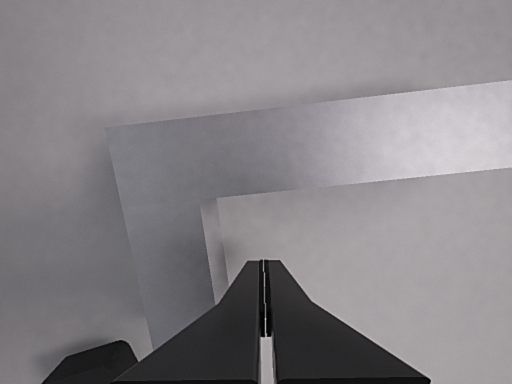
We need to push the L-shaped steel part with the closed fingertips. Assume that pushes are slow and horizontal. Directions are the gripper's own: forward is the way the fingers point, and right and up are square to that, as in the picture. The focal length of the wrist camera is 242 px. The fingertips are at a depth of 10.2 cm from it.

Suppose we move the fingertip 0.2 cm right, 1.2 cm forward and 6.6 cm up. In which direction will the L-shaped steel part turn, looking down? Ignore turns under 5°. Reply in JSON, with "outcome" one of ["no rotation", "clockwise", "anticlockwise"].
{"outcome": "no rotation"}

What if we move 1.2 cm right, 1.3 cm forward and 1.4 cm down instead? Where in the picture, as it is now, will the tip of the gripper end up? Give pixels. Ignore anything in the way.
[289, 275]

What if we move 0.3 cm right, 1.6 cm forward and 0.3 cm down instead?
[270, 253]
